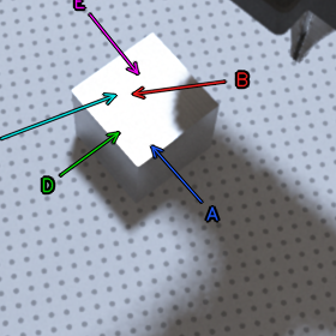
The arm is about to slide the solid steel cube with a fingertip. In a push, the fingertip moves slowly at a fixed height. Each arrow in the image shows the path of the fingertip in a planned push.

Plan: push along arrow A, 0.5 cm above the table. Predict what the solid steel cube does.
It slides along with almost no turn.
